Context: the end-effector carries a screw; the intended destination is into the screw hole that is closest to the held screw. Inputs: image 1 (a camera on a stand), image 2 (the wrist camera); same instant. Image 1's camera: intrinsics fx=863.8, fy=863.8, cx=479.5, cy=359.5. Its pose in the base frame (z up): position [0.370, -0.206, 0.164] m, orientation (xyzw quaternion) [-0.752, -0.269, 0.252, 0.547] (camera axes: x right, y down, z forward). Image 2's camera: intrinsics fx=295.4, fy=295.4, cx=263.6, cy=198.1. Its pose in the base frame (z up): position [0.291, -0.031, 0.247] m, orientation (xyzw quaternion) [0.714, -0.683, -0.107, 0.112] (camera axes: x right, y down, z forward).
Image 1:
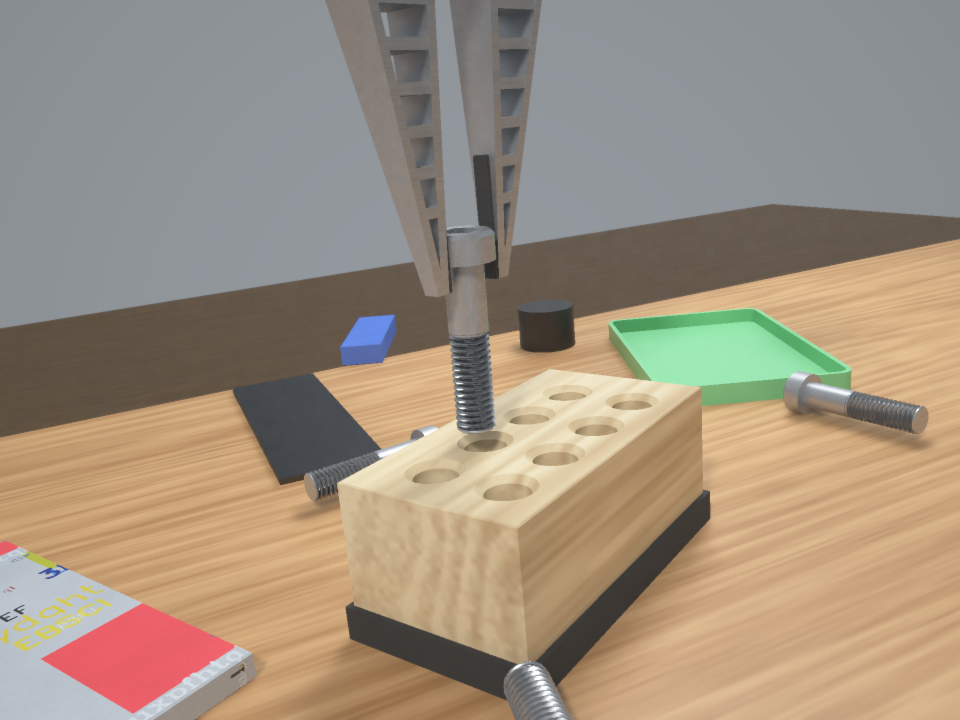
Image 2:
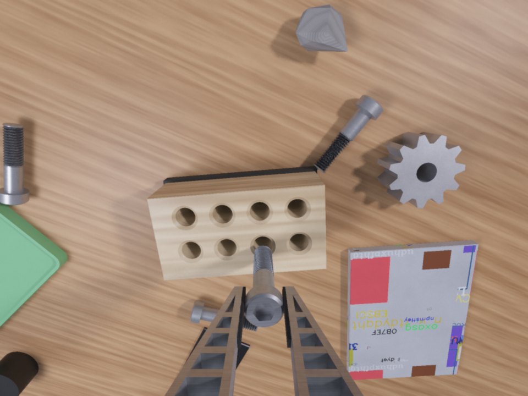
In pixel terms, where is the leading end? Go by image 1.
[476, 427]
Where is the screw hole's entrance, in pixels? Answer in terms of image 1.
[485, 441]
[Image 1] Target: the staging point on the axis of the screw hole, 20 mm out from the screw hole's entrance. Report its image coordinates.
[479, 377]
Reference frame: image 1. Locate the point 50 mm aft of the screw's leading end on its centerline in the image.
[463, 262]
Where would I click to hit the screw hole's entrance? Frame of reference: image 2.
[262, 246]
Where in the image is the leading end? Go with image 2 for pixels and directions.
[263, 253]
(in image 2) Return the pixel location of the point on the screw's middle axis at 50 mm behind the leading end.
[263, 300]
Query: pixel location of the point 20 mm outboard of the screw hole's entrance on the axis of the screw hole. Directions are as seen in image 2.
[262, 261]
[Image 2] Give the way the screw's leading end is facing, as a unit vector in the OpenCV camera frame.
[-0.01, -0.28, 0.96]
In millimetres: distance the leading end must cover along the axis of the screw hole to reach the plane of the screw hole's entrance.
4.0 mm
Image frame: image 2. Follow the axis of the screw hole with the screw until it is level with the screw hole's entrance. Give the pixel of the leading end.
[263, 250]
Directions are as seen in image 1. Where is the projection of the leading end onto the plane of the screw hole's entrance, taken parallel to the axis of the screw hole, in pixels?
[477, 439]
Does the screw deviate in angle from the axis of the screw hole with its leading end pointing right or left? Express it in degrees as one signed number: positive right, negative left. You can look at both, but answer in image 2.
-0.7
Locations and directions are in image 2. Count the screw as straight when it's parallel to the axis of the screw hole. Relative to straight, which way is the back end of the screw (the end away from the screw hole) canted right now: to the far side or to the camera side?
Camera side
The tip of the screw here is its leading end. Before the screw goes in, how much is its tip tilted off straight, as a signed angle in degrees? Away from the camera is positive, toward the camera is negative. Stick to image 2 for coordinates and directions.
+1.5°
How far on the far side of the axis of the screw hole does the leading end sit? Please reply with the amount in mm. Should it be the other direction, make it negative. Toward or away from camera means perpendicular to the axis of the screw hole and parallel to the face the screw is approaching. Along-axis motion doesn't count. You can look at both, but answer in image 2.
3.0
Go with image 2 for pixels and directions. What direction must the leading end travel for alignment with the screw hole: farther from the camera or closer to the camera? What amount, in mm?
closer, 3.0 mm
